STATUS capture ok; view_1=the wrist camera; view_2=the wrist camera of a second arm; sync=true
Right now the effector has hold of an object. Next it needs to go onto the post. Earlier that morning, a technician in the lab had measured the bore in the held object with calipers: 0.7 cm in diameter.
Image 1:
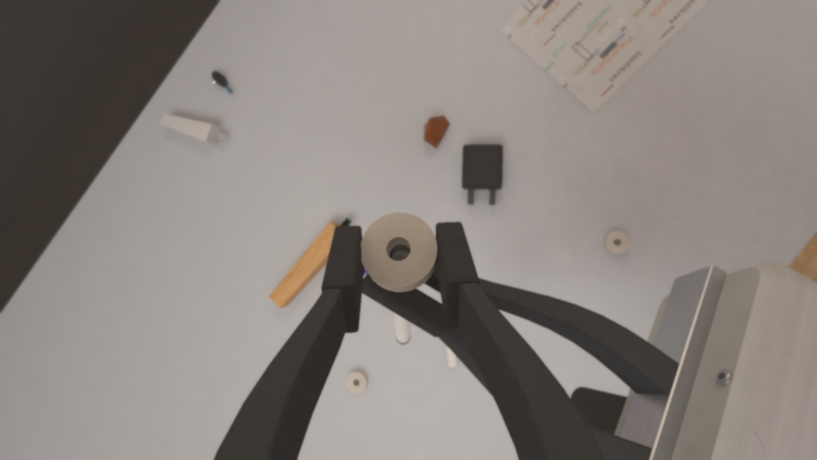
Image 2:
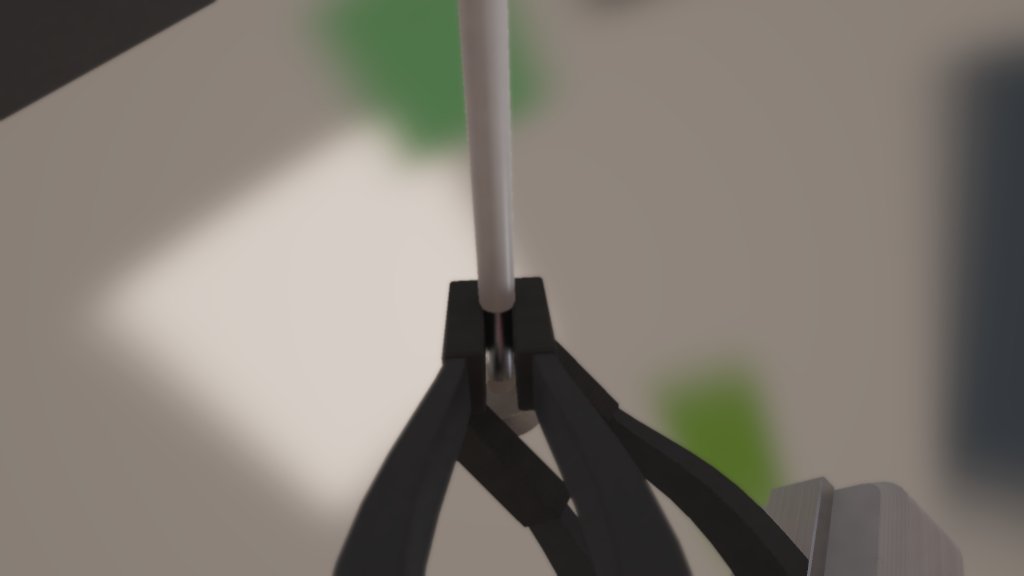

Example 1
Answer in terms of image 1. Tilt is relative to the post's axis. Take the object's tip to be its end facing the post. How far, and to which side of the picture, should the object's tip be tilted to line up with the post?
5° to the left

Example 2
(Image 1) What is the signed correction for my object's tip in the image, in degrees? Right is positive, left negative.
-5°

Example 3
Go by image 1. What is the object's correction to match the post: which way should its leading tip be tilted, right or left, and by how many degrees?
Left, 5 degrees

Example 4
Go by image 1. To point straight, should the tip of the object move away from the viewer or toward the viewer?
toward

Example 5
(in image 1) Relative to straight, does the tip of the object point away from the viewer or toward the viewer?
away

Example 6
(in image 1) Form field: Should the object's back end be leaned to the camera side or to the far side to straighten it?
The back end should be leaned 6° to the far side.
